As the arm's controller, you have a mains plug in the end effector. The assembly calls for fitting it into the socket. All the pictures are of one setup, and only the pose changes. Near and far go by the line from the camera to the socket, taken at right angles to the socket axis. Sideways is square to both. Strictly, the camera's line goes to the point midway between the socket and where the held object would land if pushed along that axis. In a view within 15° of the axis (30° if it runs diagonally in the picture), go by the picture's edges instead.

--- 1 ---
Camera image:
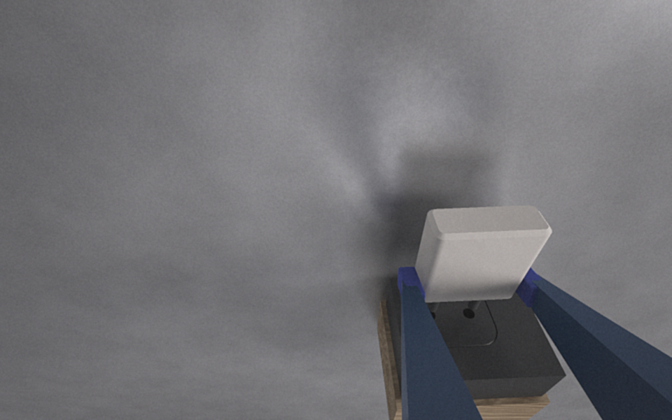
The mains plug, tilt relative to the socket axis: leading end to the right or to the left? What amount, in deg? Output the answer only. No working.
0°

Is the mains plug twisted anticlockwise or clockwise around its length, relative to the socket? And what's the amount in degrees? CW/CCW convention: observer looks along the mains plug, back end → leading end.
0°

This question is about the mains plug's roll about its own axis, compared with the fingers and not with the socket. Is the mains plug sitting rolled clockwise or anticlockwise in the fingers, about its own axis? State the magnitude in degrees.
0°

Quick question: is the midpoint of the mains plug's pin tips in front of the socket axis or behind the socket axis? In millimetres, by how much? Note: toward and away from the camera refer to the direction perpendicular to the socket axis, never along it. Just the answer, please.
0.0 mm
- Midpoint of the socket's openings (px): (449, 314)

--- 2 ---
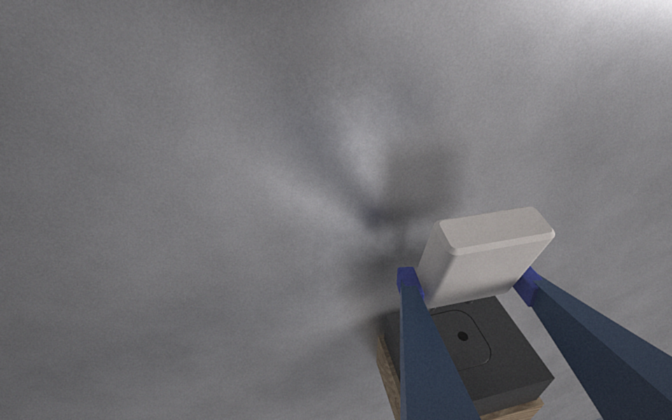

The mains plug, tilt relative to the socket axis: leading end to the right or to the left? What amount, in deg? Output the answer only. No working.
7° left

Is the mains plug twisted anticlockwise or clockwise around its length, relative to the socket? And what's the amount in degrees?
1° clockwise

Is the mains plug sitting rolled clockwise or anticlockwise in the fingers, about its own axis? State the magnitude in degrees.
10° anticlockwise

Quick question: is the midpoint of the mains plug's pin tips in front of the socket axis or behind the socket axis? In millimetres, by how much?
0.1 mm behind
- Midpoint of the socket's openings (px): (446, 340)

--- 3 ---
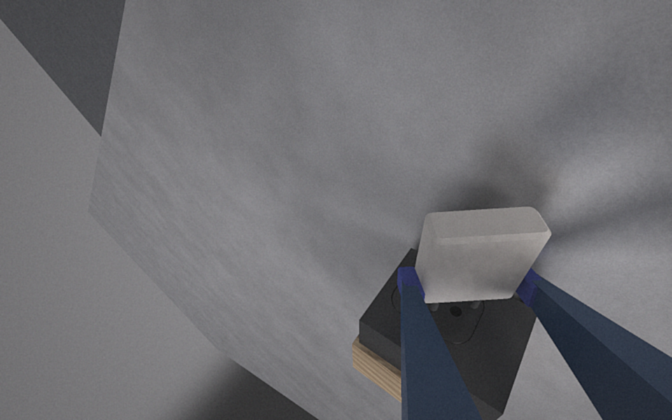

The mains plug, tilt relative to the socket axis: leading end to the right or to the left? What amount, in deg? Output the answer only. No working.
0°

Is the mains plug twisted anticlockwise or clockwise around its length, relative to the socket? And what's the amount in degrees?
39° anticlockwise

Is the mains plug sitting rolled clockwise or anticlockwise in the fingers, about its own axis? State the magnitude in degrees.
0°

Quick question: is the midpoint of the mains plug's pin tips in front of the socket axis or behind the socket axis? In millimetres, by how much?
0.6 mm in front
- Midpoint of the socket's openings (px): (437, 300)

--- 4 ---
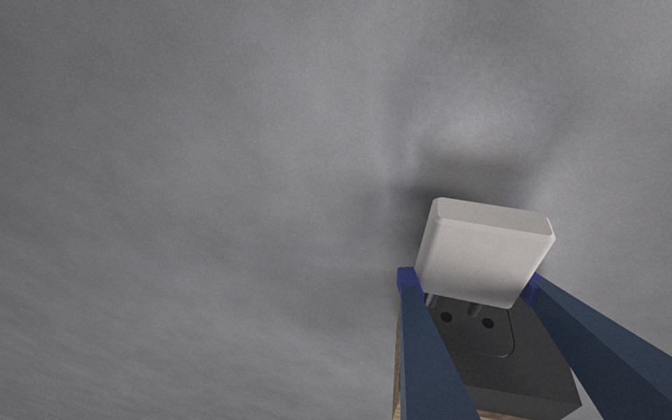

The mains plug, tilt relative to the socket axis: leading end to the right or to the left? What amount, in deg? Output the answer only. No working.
1° left

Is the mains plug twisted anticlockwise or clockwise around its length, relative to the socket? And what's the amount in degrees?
3° clockwise

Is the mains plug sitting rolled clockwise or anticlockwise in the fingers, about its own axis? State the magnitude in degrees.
15° clockwise
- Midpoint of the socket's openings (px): (466, 319)

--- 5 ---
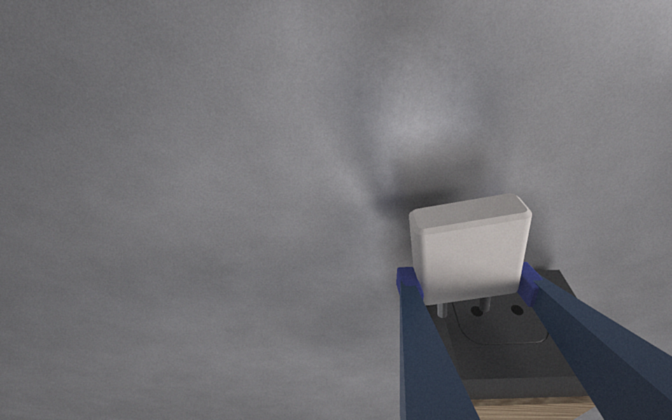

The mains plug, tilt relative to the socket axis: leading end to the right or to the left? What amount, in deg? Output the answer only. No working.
12° right

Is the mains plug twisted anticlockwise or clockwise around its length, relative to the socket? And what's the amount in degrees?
1° anticlockwise

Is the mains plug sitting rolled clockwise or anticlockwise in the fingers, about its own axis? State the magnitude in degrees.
1° clockwise

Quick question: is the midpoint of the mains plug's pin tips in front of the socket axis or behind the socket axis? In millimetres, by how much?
12.4 mm in front
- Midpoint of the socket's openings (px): (497, 310)
